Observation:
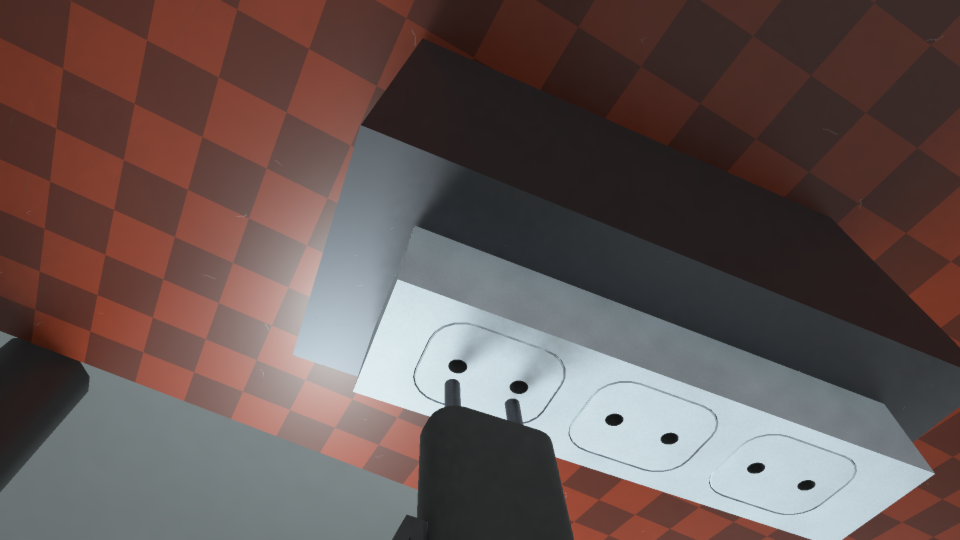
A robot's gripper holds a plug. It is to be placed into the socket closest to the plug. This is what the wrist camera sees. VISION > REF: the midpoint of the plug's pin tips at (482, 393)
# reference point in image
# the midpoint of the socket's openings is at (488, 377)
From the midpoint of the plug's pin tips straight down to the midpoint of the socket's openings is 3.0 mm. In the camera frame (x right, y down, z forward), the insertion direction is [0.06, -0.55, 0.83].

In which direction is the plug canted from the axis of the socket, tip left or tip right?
left
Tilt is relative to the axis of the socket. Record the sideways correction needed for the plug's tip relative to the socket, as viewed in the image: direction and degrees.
Right, 6.7°
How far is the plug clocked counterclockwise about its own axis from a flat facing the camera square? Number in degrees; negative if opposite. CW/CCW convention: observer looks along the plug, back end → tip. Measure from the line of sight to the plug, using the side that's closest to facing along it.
-30.0
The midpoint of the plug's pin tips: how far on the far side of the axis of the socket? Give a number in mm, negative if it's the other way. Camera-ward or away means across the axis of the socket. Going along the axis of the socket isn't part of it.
3.7
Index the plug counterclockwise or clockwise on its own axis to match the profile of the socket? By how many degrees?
3.5° counterclockwise
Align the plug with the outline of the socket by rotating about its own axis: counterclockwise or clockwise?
counterclockwise
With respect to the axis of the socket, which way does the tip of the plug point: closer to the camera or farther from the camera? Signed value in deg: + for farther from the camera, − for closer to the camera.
3.5
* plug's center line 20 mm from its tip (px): (487, 447)
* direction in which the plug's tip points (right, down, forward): [-0.06, -0.50, 0.86]
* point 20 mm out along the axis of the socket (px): (485, 432)
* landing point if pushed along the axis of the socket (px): (483, 385)
